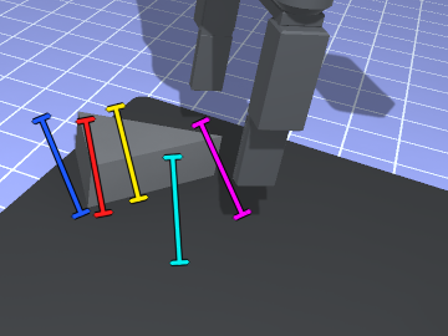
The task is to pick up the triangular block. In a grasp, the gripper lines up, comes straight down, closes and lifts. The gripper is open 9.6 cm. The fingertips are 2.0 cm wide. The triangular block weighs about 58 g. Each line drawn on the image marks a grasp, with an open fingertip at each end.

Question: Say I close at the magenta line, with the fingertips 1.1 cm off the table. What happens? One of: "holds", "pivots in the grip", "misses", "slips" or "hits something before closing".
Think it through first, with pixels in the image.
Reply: Open fingertips: (200, 122) and (242, 214)
Way in: clear.
The fingers overlap it by 1.7 cm from their tips.
Width at the pads: 0.6 cm
Once gripped, the pads press on it about 20° from head-on.
Weight: about 58 g
Center of mass: (128, 156), 4.8 cm horizontally from the middle of where it's gripped
The pads can hold that.
Answer: holds
